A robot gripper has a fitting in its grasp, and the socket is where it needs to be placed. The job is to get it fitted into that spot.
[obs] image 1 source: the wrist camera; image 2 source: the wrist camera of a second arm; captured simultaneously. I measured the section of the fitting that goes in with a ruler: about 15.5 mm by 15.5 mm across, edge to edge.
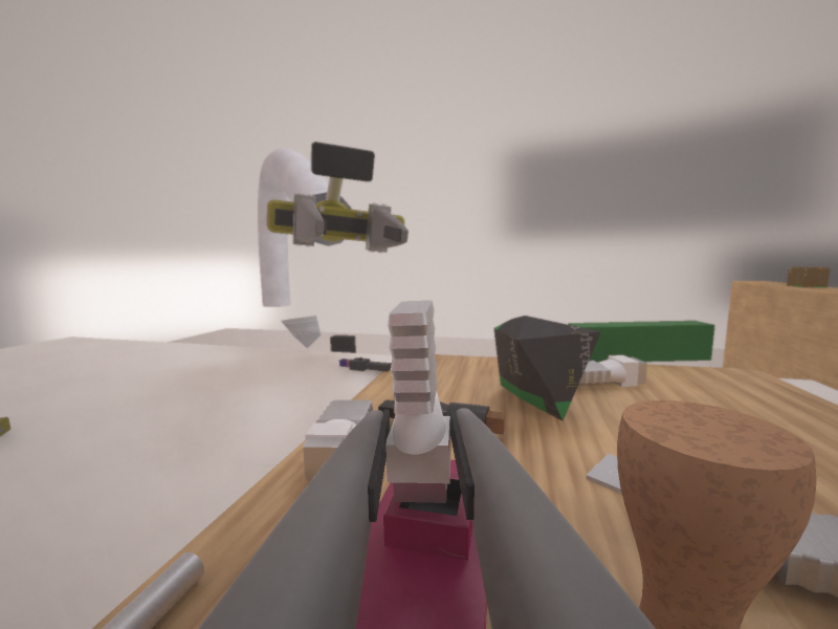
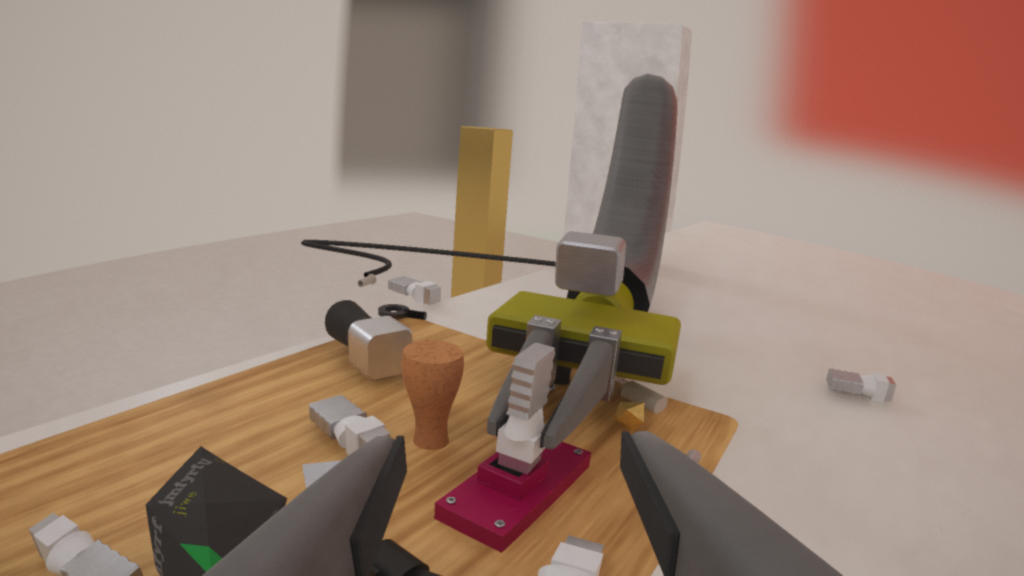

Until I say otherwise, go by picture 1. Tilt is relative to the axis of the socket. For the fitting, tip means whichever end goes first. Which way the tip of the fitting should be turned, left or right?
It should be turned to the left.
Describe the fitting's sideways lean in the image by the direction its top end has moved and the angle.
Left, 2°
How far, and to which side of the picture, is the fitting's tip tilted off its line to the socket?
2° to the right
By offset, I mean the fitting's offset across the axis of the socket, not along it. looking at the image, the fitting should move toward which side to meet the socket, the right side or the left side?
the right side
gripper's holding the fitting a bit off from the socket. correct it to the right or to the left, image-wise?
to the right
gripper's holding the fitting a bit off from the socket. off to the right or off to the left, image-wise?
to the left
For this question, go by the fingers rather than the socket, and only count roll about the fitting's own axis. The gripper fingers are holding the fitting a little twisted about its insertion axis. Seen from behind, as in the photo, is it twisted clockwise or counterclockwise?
Clockwise
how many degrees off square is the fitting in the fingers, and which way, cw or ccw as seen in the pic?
6° cw
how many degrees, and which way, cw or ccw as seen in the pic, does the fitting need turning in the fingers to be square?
6° ccw
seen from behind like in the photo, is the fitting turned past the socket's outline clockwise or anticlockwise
anticlockwise
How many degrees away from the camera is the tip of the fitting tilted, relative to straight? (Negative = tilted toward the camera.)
2°
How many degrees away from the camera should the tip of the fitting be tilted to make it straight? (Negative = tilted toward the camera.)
-2°
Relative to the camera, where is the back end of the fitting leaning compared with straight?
Toward the camera
